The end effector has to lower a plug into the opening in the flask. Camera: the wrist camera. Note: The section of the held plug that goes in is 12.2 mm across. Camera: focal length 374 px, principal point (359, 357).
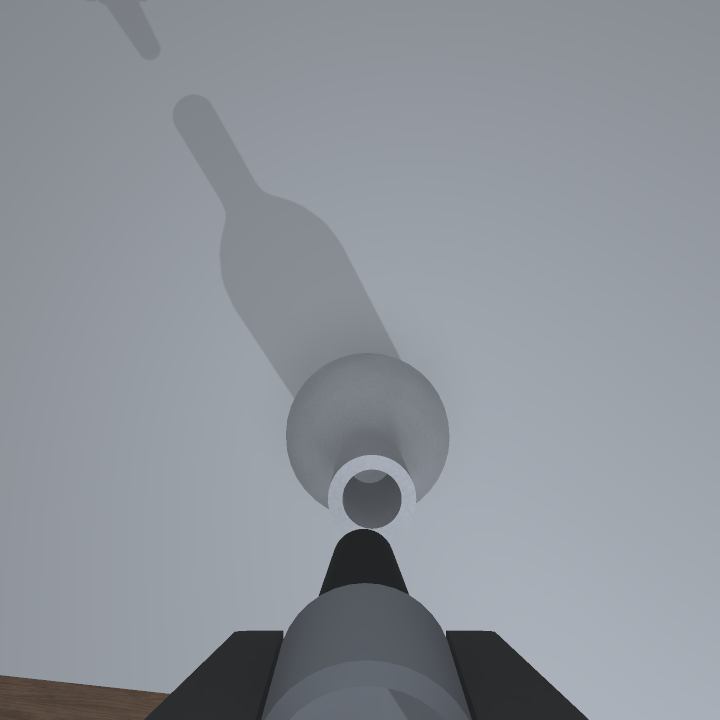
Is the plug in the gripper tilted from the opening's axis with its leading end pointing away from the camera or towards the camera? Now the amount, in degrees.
0 degrees
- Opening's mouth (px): (372, 499)
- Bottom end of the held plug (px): (363, 559)
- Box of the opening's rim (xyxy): [342, 469, 401, 528]
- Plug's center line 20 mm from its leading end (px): (365, 669)
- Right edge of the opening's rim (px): (401, 498)
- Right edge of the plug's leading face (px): (393, 558)
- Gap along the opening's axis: 2.34 cm
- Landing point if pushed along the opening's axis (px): (362, 500)
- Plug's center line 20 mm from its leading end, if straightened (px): (363, 668)
